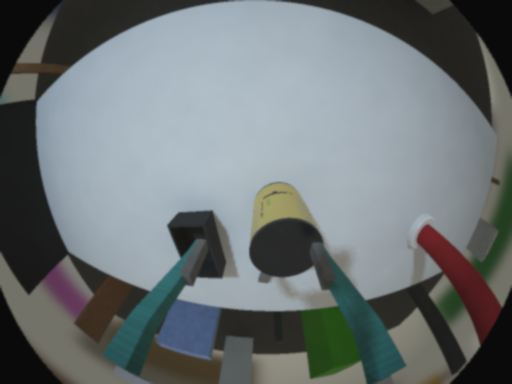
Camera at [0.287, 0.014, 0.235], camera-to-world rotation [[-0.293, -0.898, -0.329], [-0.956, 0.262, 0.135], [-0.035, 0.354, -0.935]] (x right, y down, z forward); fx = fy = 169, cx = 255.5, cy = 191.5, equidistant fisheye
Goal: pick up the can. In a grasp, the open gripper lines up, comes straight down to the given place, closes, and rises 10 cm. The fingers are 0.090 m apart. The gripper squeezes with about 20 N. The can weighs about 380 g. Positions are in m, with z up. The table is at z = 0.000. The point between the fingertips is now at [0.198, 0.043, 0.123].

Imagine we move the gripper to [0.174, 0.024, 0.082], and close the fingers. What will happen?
It's held firmly, and lifts cleanly.
